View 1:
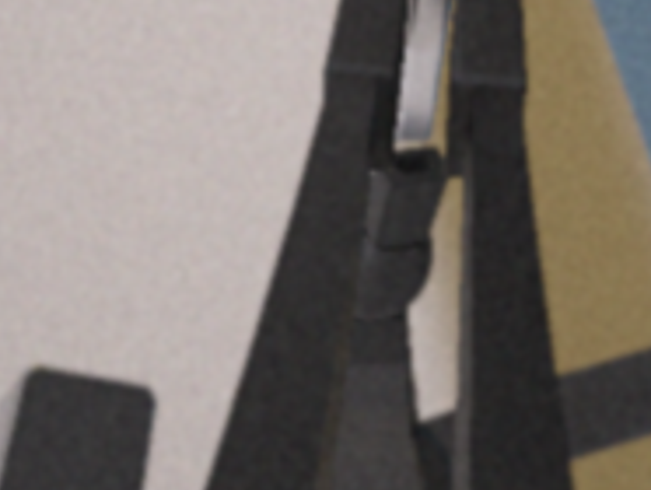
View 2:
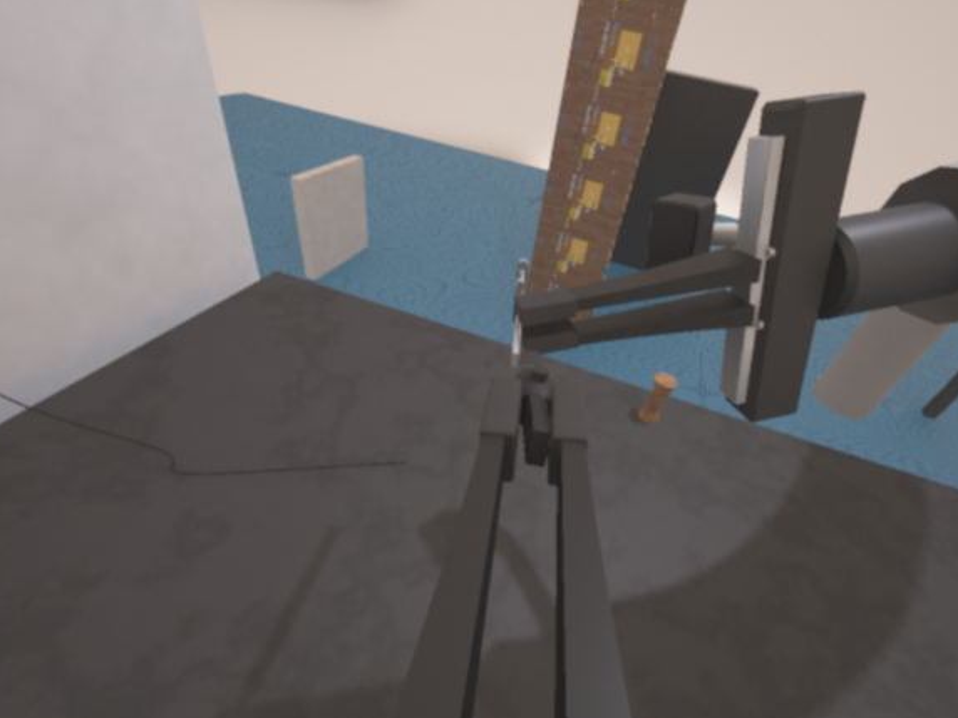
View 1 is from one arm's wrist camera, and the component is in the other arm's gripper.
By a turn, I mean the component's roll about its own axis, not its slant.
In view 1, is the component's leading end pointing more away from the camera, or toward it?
Toward

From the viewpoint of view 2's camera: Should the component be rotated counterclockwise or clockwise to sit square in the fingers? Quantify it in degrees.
Counterclockwise, 9°

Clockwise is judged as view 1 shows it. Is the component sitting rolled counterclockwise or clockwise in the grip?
Counterclockwise

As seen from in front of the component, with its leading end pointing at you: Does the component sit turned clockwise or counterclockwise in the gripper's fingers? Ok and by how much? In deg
Counterclockwise, 9°
